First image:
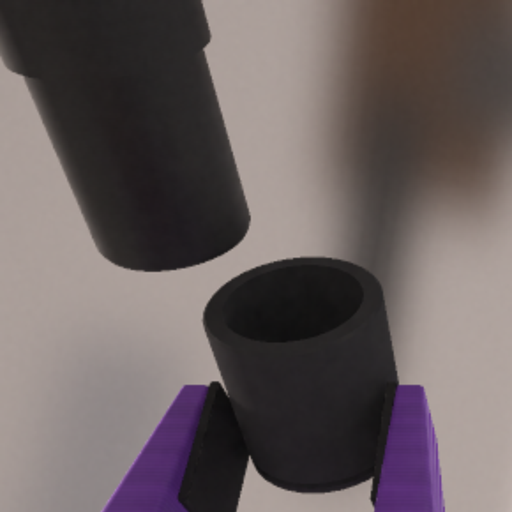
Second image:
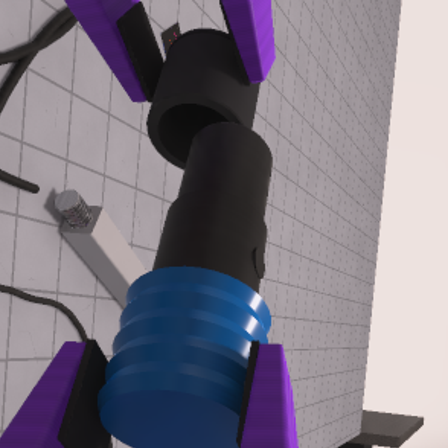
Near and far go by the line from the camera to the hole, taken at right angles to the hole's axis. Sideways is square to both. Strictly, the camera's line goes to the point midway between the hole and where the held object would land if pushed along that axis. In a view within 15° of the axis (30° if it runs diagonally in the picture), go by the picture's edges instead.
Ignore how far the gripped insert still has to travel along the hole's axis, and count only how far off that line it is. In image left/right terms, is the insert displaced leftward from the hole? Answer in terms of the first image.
Yes
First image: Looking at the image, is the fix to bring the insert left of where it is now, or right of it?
The fix is to bring it right.
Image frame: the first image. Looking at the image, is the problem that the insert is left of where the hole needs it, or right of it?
It's left of it.
